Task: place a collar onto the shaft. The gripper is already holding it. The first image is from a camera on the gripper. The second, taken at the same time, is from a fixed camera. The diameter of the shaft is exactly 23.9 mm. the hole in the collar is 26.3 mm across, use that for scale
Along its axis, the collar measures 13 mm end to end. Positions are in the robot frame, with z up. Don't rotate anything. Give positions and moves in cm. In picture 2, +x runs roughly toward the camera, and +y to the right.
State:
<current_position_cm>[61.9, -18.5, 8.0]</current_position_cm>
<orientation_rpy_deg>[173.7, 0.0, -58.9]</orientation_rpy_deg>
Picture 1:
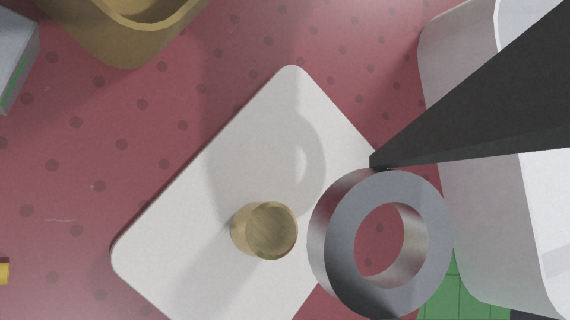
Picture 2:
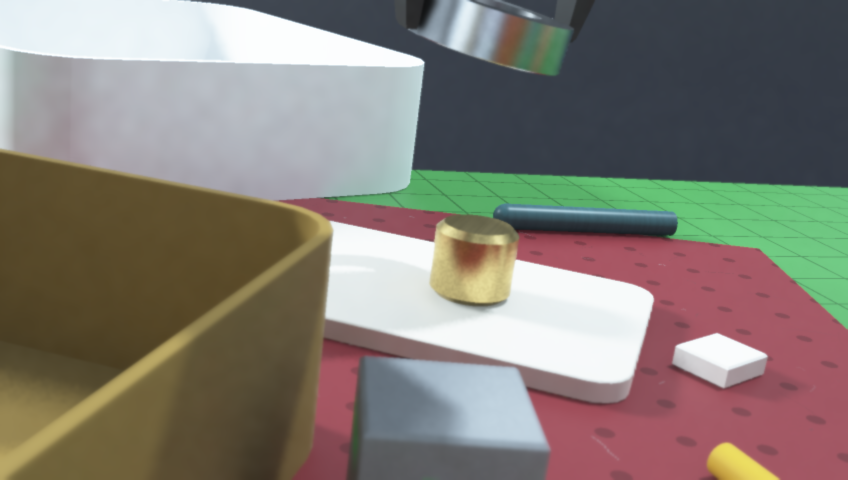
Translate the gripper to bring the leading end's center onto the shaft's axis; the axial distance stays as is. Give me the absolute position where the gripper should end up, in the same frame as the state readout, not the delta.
[62.9, -17.9, 8.0]
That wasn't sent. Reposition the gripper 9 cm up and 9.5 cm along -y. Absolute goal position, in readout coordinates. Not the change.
[61.9, -28.0, 17.0]
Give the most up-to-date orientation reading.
[173.7, 0.0, -58.9]
